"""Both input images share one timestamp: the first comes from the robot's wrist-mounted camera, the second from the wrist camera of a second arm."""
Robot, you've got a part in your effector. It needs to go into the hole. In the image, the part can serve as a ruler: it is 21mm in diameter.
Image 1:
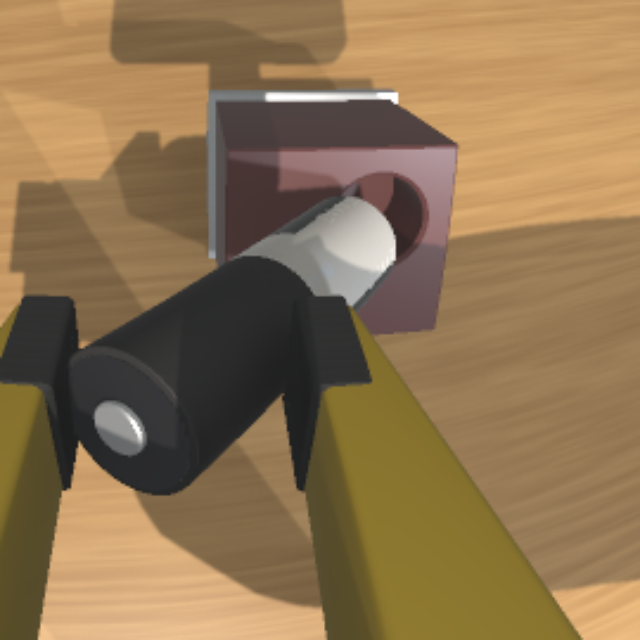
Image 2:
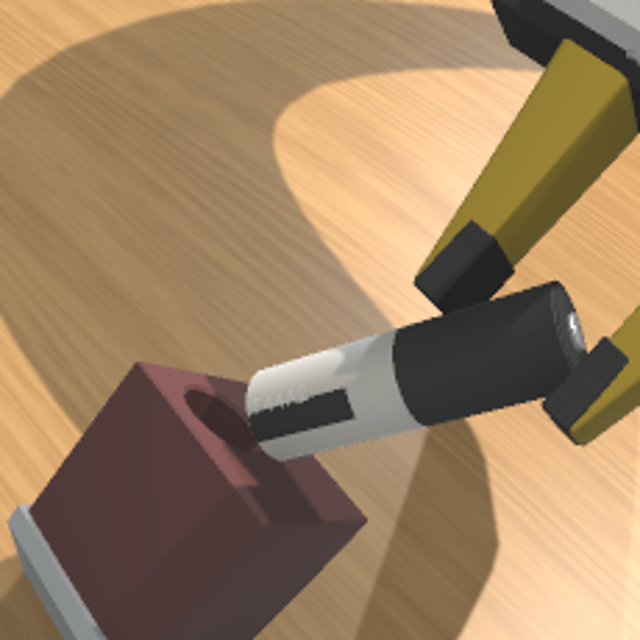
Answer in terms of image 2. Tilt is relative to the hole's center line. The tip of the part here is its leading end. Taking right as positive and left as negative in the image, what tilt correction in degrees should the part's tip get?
28.5°
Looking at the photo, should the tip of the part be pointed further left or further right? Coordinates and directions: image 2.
It should be pointed further right.
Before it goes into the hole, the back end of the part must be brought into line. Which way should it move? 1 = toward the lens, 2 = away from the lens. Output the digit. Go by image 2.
2
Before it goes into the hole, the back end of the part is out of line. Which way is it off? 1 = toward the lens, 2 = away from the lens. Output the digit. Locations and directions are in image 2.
1
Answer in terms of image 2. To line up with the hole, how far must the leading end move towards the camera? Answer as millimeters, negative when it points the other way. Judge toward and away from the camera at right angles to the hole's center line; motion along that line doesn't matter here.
-4
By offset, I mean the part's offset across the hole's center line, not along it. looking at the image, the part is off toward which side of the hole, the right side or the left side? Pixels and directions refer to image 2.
the right side
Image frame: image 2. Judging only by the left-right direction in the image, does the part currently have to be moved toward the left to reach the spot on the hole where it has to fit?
Yes
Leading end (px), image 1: (347, 245)
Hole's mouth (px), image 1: (378, 223)
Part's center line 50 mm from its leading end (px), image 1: (215, 356)
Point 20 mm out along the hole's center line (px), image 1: (406, 261)
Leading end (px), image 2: (273, 415)
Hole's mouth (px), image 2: (224, 417)
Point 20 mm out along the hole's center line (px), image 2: (276, 353)
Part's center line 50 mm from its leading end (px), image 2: (478, 359)
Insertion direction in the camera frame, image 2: [-0.58, 0.74, 0.35]
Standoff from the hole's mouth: 9 mm
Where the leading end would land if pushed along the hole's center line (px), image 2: (248, 445)
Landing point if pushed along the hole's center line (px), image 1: (337, 227)
